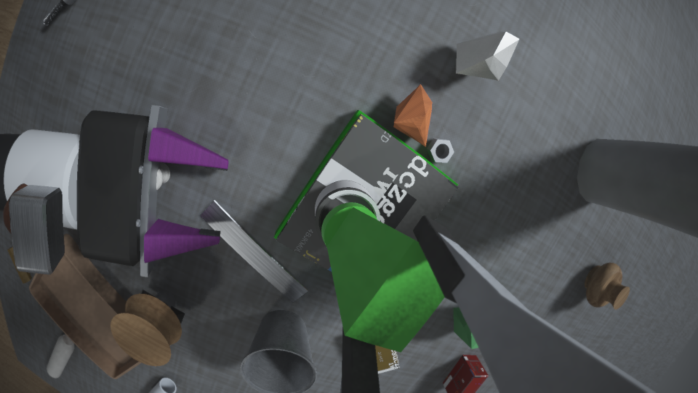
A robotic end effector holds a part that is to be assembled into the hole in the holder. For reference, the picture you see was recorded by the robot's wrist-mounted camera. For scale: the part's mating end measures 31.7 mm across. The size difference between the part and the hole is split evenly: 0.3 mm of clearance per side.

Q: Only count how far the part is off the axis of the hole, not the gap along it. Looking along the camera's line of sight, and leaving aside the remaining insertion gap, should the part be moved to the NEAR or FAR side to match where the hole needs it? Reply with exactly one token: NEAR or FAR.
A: NEAR
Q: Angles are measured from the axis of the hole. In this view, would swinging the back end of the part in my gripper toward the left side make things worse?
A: No
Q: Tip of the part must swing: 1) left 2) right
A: 2
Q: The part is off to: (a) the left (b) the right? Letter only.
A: a
